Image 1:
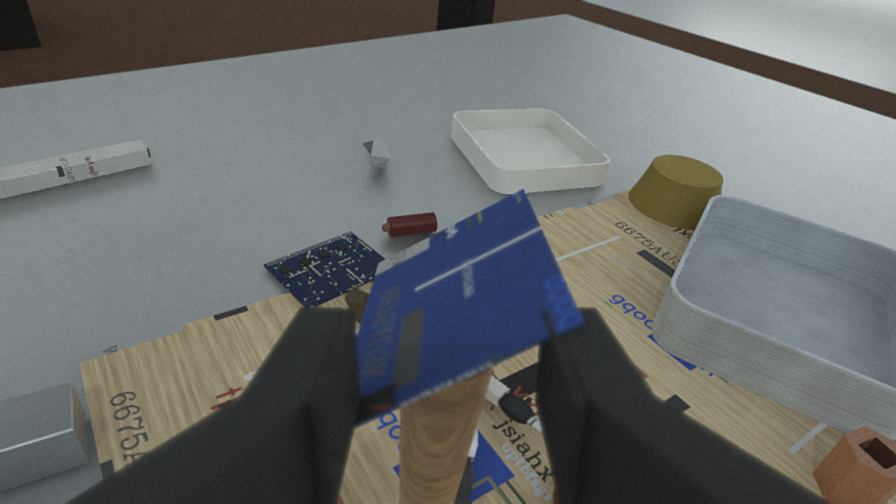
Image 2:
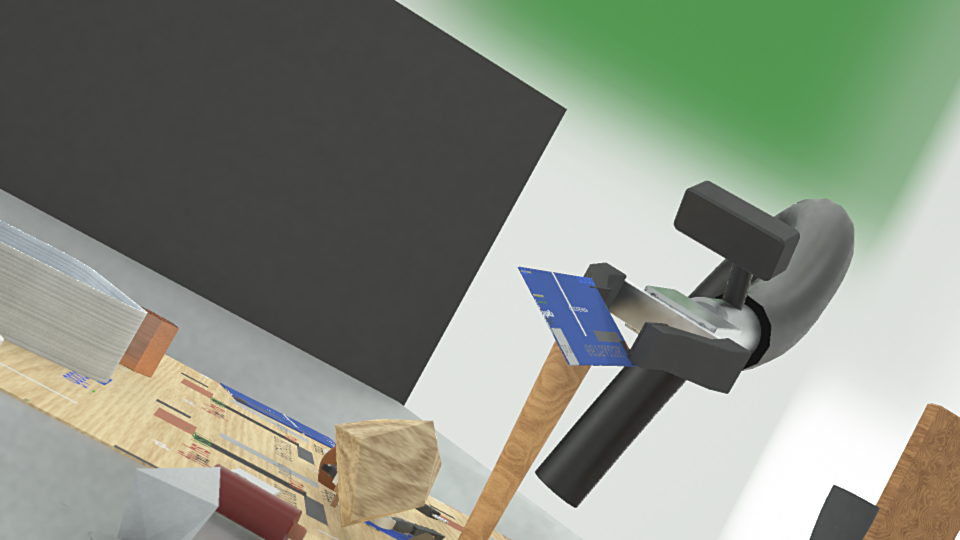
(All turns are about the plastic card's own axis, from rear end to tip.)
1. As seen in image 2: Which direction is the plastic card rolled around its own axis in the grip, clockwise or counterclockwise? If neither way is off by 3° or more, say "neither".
clockwise
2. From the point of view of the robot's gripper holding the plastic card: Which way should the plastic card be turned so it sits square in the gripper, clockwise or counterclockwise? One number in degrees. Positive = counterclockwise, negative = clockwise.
-29
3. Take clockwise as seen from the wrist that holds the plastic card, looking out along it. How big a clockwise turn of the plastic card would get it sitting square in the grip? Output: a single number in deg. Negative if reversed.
29
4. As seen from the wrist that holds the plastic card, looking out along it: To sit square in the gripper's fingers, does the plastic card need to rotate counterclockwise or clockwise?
clockwise
